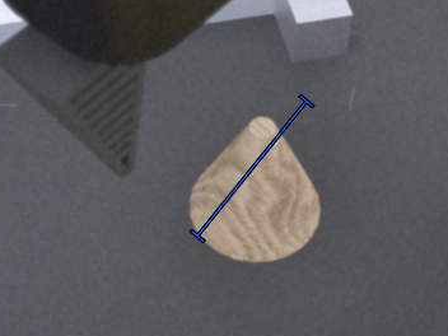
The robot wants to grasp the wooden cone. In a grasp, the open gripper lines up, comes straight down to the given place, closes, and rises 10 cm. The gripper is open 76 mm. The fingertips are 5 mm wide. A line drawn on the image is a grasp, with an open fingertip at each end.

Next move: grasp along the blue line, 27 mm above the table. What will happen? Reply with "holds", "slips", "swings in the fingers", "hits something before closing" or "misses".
holds
